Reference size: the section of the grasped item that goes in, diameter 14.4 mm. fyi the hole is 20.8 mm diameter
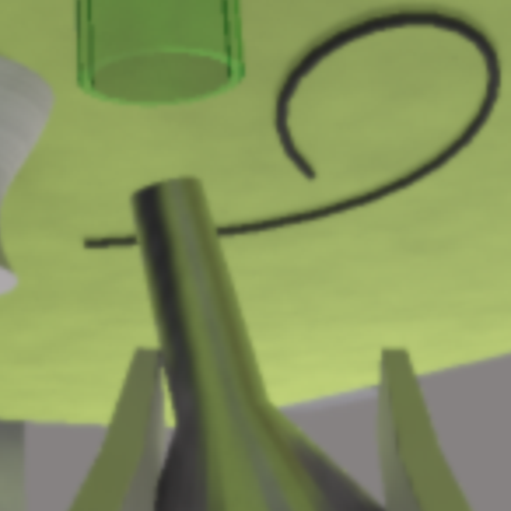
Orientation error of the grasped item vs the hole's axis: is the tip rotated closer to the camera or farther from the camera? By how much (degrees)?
0.8° farther
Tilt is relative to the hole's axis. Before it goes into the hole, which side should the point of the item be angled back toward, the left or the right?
It should be angled back toward the right.
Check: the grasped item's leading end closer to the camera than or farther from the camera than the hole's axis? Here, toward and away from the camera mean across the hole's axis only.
farther
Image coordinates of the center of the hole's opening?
(161, 78)
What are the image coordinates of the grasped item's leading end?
(165, 190)
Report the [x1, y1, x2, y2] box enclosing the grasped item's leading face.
[129, 176, 201, 203]
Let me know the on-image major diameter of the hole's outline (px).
141
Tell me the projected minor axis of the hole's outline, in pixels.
48
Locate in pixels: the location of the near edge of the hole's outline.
(159, 53)
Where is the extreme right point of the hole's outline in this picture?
(231, 75)
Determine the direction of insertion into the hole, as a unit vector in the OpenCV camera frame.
[-0.07, -0.98, 0.20]
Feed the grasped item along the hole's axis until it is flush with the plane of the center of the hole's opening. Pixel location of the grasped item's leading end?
(160, 106)
